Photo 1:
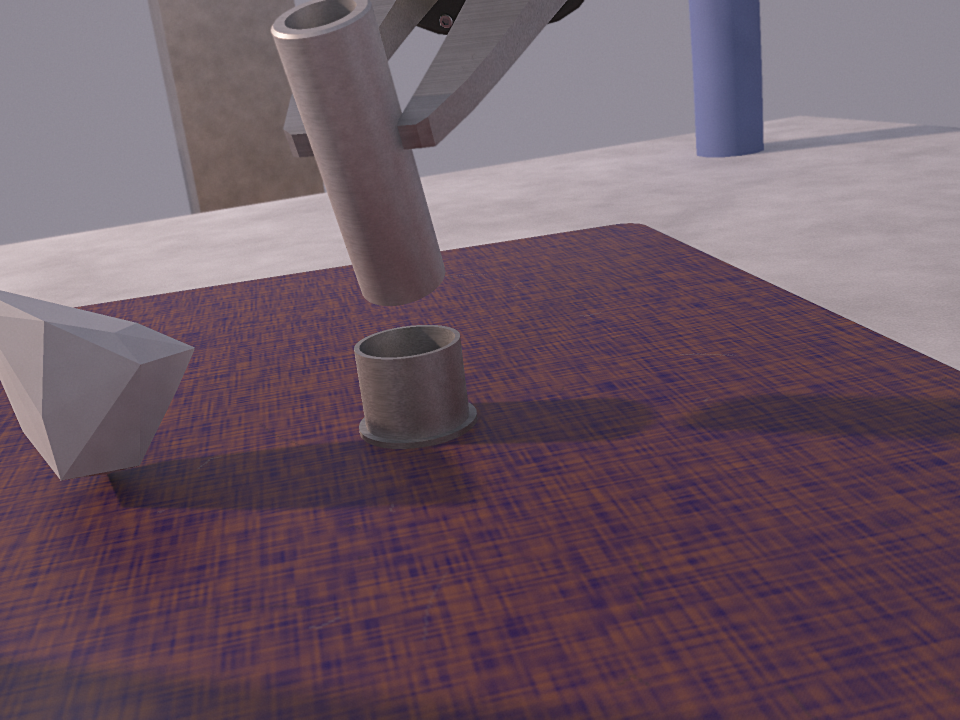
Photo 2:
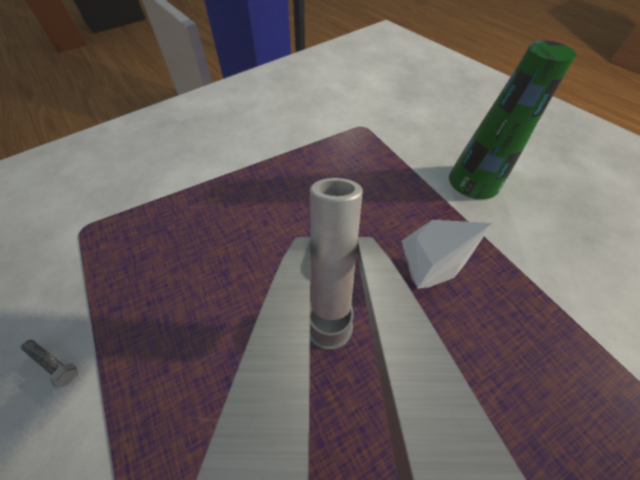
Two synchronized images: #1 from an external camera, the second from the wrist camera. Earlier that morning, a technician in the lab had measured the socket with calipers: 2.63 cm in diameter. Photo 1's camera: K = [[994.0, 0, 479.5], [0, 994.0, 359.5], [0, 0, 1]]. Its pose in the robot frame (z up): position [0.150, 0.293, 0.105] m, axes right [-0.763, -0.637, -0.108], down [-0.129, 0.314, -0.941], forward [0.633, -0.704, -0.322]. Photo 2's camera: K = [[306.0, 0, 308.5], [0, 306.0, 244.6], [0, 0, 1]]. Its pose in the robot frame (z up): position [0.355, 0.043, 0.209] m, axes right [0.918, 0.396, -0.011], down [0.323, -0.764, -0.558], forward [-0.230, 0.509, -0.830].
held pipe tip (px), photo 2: (330, 304)
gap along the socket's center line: 17 mm
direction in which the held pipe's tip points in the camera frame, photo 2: [0.01, 0.82, 0.58]

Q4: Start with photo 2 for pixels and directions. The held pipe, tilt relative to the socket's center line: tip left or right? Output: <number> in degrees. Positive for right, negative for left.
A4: 3
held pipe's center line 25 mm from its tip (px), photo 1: (378, 199)

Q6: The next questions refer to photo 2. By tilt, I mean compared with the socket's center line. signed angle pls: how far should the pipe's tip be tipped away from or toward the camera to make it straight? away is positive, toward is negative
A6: +21°
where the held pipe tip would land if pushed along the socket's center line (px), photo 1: (411, 339)
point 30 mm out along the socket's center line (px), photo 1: (392, 233)

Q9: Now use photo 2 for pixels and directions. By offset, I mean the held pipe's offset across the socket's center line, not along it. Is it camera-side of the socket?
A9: Yes.

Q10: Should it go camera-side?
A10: No.
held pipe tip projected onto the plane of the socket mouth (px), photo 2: (329, 315)
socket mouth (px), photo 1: (407, 341)
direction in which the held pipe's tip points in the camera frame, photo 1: [0.20, 0.76, 0.62]
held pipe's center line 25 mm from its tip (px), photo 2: (332, 271)
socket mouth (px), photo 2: (330, 312)
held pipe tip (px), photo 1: (403, 279)
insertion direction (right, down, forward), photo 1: [0.11, 0.94, 0.32]
